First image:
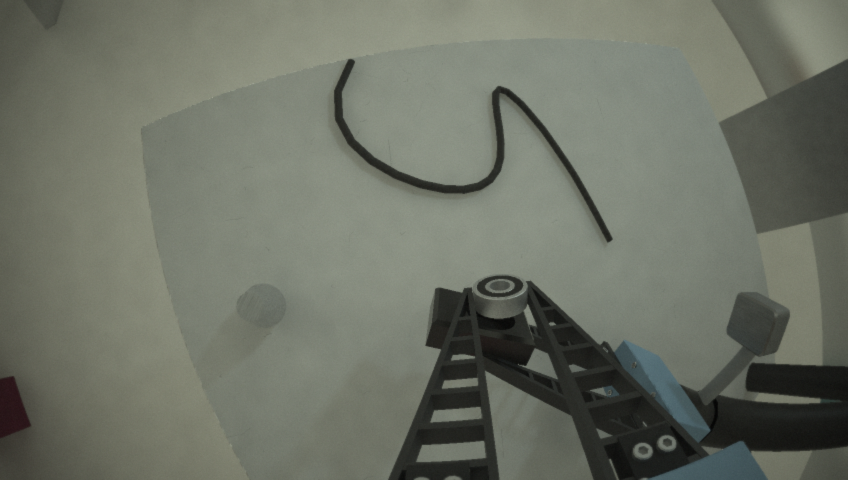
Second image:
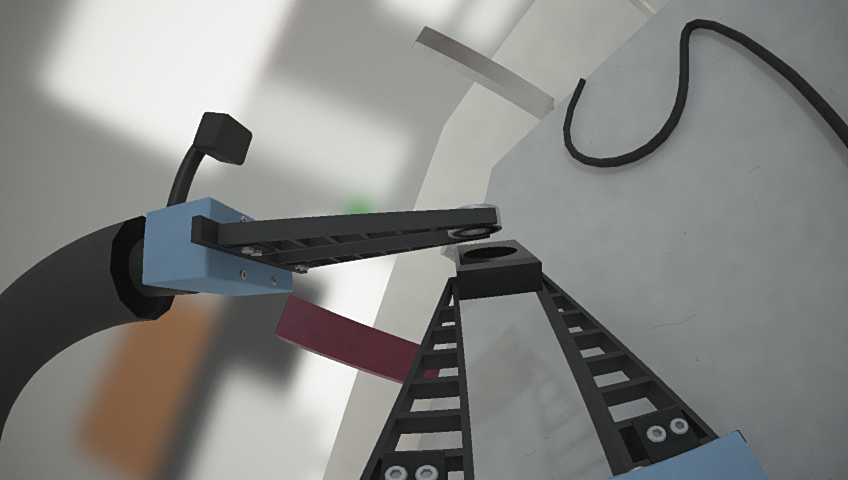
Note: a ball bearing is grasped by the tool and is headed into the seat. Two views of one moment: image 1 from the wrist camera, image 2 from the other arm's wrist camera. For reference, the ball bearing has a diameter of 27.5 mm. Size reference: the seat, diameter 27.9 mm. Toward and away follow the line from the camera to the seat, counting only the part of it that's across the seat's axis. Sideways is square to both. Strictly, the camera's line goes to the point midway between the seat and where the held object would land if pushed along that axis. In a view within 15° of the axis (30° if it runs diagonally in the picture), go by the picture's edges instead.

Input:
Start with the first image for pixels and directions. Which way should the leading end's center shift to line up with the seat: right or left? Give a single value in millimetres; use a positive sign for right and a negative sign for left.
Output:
-2.7
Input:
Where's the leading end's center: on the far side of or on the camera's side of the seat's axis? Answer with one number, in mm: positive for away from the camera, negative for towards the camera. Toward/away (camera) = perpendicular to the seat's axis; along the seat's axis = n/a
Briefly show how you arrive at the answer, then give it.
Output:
The first image: leading end at [500, 303], seat at [491, 314]
The second image: leading end at [475, 232], seat at [490, 252]
Let g be the gap along the axis, d the offset away from the first image's camera, and s the offset to the right in the first image
s ≈ 2.7 mm
In the first image it looks 7.0 mm out along the axis: 0.88 g + 0.47 d = 7.0
In the second image it looks -6.6 mm across the axis (right is positive): 0.98 d - 0.17 s = -6.6
Solving: g = 11.3 mm, d = -6.3 mm
So: -6.3
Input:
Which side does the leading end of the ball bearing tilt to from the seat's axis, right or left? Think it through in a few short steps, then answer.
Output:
Leading end at [500, 303]
10 mm back along its center line: [500, 286]
If it were straight, that would be at [506, 286]
The difference has a component of 6.6 px left
At about 1.99 px/mm, that's 6.6 / 1.99 = 3.3 mm
Its tail end leans asin(3.3 / 10) = 19° that way, so its leading end points right
So: right
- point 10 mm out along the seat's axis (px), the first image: [496, 299]
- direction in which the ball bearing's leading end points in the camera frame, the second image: [0.11, 0.97, -0.20]
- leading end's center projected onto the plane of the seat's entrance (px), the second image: [477, 253]
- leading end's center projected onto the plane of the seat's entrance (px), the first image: [493, 321]
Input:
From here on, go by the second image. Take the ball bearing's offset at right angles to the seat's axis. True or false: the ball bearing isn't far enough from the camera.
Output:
True
